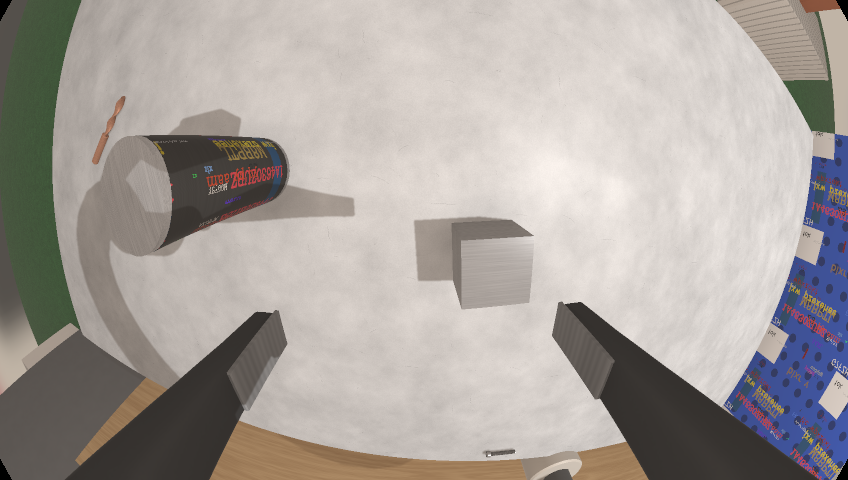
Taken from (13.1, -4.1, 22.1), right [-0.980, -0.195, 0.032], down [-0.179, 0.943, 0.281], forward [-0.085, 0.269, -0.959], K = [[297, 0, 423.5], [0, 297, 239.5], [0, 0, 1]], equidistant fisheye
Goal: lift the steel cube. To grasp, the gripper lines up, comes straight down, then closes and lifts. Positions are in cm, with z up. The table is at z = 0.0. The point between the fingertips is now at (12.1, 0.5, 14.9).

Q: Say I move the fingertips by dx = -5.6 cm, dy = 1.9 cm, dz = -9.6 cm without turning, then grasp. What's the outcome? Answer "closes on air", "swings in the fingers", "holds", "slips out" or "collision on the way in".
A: closes on air

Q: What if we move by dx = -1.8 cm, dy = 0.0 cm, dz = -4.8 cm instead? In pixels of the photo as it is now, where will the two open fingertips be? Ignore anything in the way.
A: (363, 277) and (544, 270)

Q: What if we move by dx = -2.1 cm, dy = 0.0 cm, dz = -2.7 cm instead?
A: (362, 300) and (570, 290)
